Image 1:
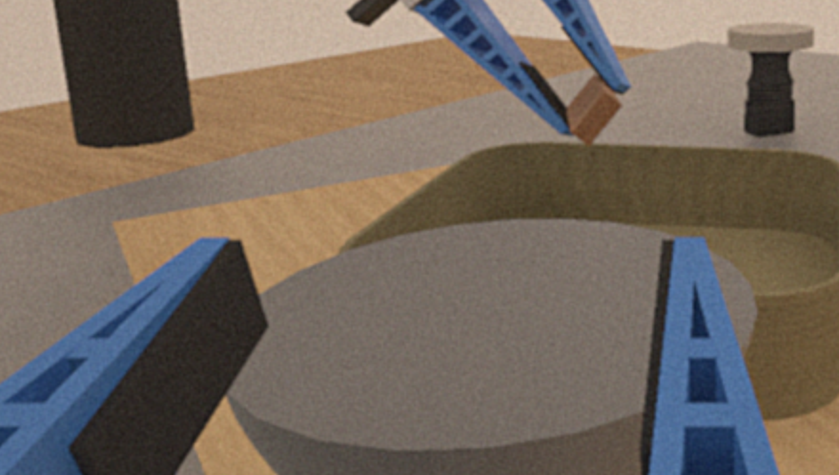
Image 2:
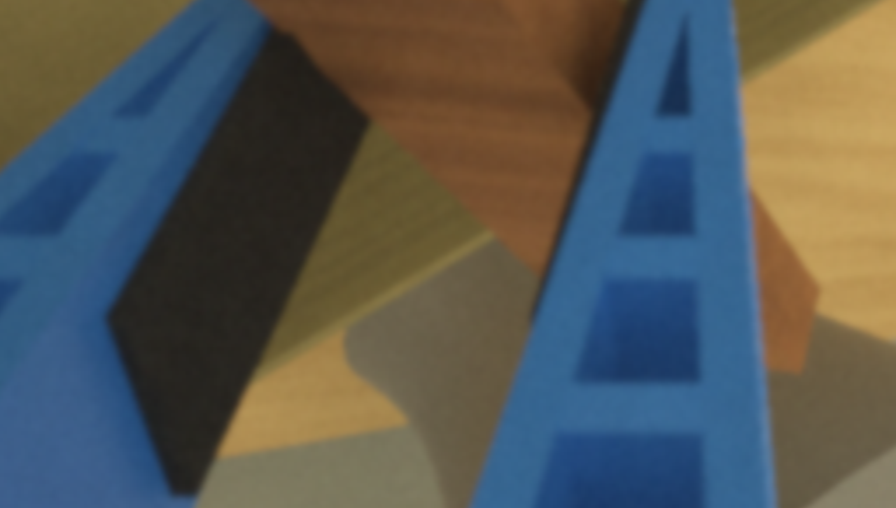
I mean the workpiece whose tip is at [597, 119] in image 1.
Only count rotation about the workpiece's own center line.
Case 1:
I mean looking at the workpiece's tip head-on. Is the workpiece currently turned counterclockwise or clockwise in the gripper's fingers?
Counterclockwise

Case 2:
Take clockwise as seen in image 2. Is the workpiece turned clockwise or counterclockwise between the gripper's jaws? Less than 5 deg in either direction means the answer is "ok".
Clockwise

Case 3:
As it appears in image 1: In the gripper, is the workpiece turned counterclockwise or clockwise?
Counterclockwise
